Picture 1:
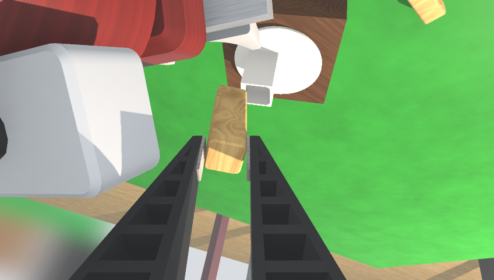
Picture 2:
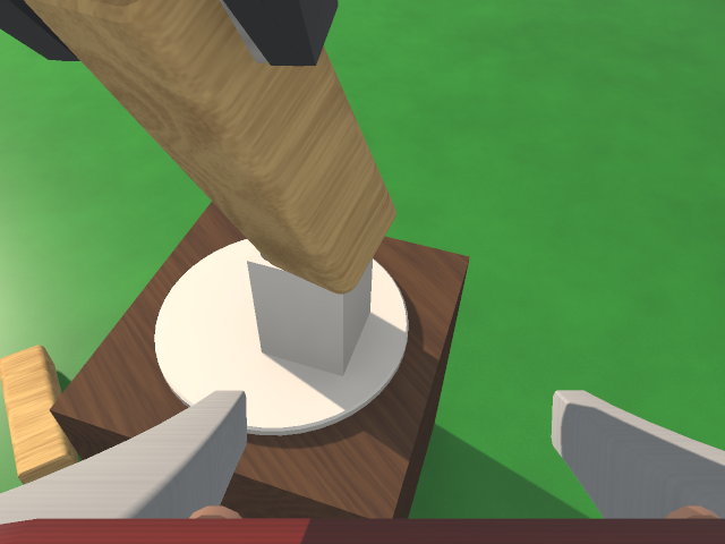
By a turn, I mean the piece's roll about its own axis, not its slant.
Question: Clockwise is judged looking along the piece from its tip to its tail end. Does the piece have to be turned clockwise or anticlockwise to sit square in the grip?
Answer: Clockwise
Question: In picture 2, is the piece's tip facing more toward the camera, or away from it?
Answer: Away
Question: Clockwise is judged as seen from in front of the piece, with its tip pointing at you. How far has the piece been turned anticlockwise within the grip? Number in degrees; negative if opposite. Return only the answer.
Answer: 14.0
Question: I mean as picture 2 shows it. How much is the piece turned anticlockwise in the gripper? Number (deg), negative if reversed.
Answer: -14.0
